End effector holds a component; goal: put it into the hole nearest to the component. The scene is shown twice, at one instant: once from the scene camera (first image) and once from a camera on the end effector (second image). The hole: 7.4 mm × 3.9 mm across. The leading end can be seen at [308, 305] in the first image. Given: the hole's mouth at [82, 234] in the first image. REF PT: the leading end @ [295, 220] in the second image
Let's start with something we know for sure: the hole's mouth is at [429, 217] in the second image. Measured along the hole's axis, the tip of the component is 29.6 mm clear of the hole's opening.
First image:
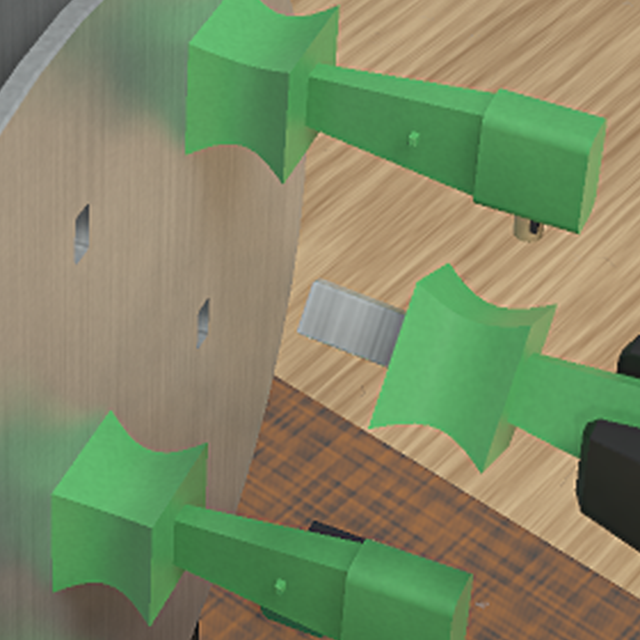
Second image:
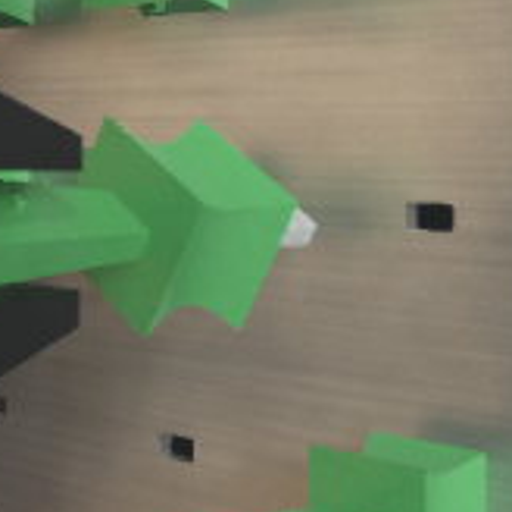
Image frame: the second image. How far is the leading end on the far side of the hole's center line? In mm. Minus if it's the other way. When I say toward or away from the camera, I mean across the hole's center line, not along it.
-0.2
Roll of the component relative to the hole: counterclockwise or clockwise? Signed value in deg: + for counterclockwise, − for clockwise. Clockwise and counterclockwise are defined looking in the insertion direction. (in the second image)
-30
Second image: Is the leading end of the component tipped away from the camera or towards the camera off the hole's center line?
towards
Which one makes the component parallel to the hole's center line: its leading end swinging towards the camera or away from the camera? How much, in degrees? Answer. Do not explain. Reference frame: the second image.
5° away
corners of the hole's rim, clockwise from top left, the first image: [89, 201], [89, 248], [74, 267], [74, 219]
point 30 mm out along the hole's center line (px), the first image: [312, 306]
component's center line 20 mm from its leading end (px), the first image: [465, 365]
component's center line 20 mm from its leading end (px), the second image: [172, 223]
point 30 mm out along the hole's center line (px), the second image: [292, 222]
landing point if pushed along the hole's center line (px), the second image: [430, 215]
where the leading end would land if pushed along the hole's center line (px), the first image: [81, 233]
